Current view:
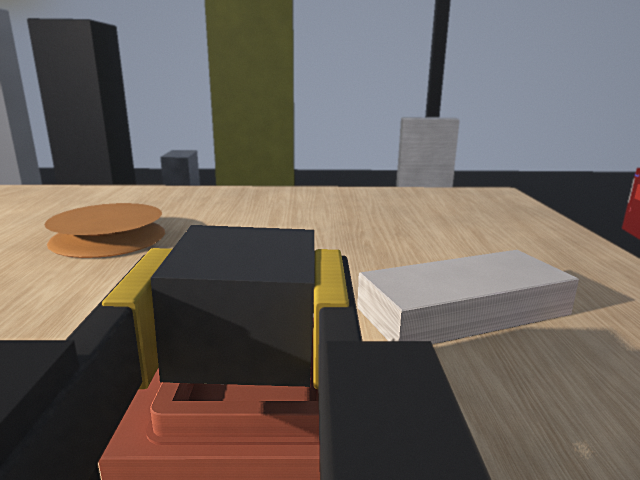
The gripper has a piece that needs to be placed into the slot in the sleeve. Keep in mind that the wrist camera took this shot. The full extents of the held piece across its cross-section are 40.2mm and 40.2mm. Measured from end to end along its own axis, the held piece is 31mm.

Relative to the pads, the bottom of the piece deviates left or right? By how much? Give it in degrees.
2° left
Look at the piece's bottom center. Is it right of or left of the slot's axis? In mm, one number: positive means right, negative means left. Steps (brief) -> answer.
Bottom at (245, 343), slot at (256, 357)
Gap along the axis ≈ 12.8 mm
Pushed straight in, it lands at (247, 378)
Its miss has a component of 10.1 px left
Scale that way ≈ 3.07 px/mm
Offset = 10.1 / 3.07 = 3.3 mm
Answer: -3.3
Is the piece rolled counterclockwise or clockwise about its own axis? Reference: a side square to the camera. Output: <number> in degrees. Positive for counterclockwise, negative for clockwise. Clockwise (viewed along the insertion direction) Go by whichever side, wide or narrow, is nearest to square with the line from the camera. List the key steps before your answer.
Across its bottom, its midline runs from (179, 341) to (310, 345)
Square to the camera, that would run from (178, 346) to (309, 340)
So it's rolled about 8° clockwise
Answer: -8
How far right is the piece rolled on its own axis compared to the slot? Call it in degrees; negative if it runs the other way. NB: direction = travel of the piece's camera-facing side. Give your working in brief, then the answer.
Across its bottom, its midline runs from (179, 341) to (310, 345)
Matched to the slot, that would run from (179, 341) to (310, 345)
So it's rolled about 0°
Answer: 0
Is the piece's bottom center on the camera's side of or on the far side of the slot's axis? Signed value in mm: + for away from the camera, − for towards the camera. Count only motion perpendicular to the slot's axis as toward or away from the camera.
-11.0
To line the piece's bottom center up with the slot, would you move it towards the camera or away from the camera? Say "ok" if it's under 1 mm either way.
Away
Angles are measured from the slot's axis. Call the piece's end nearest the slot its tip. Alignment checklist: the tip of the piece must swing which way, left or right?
right
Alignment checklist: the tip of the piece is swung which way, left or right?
left
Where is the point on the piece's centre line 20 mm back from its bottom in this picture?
(244, 285)
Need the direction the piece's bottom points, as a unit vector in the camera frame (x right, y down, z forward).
[-0.05, 0.94, 0.35]
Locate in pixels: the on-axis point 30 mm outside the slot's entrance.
(253, 277)
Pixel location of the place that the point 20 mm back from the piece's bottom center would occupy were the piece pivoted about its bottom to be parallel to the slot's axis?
(242, 284)
